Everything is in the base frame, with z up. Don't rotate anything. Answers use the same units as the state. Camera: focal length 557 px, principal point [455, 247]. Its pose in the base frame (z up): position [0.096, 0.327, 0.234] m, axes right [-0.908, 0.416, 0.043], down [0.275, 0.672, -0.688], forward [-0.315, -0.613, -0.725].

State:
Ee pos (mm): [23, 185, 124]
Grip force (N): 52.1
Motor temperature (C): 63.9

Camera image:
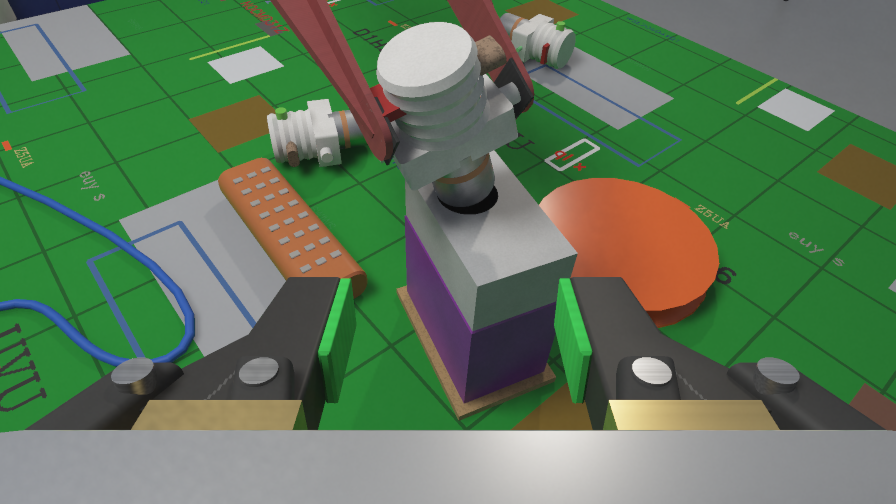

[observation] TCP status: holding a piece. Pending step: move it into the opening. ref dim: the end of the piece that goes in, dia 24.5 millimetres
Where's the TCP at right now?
[23, 185, 124]
